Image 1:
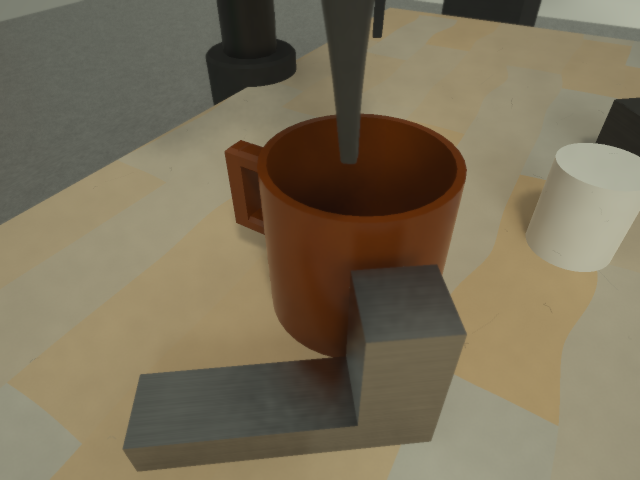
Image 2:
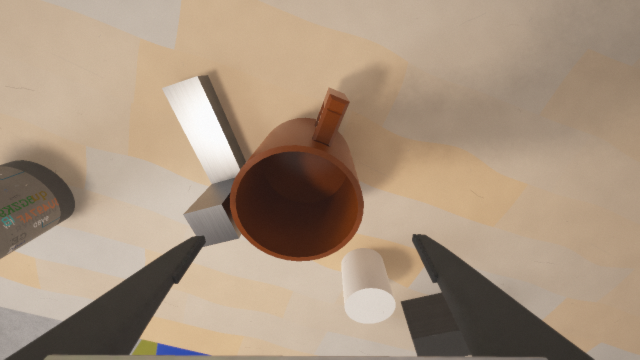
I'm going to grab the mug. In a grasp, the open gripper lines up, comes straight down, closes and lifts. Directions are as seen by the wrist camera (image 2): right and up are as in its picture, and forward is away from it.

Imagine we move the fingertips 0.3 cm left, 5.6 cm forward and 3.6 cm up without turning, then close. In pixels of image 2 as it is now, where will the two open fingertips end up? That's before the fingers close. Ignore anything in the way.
(235, 172) and (379, 170)

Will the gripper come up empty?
No
